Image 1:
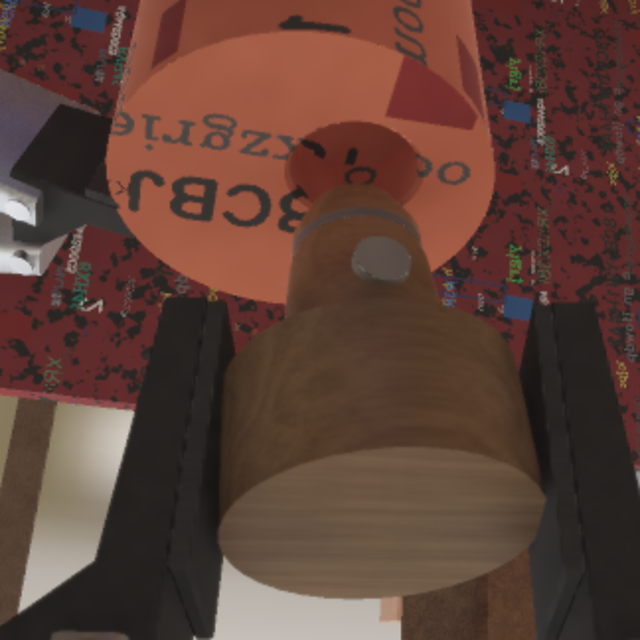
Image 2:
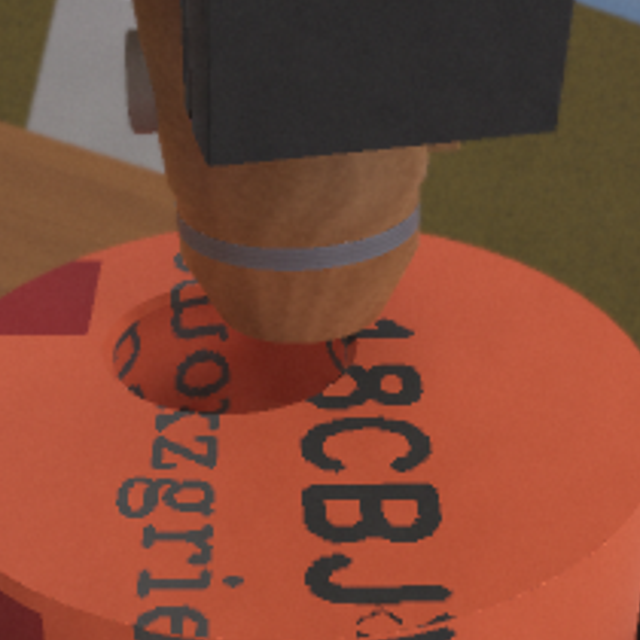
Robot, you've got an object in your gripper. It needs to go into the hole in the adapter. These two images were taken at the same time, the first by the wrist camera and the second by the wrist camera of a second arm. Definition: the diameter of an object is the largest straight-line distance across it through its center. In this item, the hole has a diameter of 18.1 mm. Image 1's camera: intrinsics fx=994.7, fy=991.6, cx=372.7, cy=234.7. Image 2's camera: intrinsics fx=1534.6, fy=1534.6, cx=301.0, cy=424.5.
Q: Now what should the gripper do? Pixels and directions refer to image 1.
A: Tilt the object's rear end 4° left, pivoting on its leading end. Shift the object 5.6 mm to the near side. Then guide it straight in.
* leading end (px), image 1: [353, 214]
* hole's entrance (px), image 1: [354, 173]
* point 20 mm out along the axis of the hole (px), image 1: [355, 284]
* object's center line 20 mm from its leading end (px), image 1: [364, 327]
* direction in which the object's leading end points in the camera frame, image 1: [-0.08, -0.74, 0.67]
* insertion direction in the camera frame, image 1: [-0.02, -0.75, 0.66]
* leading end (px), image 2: [301, 304]
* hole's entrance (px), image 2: [230, 343]
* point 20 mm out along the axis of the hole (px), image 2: [220, 97]
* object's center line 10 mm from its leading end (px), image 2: [296, 181]
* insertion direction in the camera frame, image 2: [0.01, 0.83, 0.56]
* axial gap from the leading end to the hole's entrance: 2.8 mm
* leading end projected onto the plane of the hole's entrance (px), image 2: [301, 335]
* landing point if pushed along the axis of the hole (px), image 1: [353, 200]
